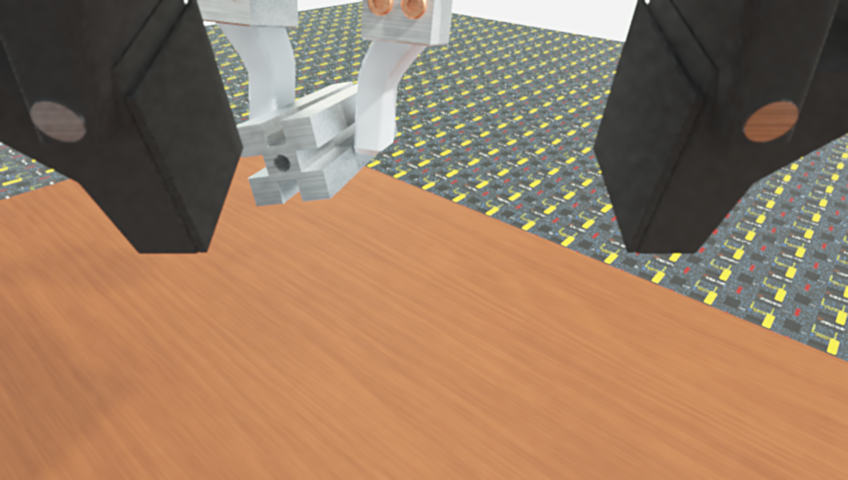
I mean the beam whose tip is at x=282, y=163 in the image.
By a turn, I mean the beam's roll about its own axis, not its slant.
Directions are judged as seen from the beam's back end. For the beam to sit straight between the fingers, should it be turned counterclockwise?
Yes

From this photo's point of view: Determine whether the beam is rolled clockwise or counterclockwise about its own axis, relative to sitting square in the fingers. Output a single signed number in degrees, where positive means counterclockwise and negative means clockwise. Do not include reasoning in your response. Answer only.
15

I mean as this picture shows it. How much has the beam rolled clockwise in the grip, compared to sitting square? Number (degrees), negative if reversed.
-15

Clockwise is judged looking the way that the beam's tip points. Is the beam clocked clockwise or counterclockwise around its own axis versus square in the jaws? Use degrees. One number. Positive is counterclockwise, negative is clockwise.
-15
